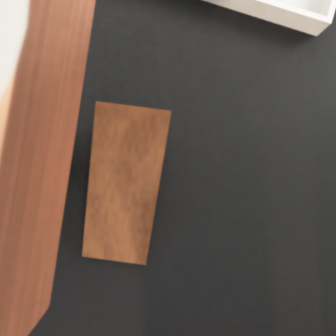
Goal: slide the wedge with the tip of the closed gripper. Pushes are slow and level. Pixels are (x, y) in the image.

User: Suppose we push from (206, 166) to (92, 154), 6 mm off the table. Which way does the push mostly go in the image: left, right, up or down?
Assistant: left

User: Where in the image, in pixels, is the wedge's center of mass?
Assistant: (125, 169)

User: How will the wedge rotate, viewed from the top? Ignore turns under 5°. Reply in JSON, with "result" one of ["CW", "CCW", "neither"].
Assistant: {"result": "CCW"}
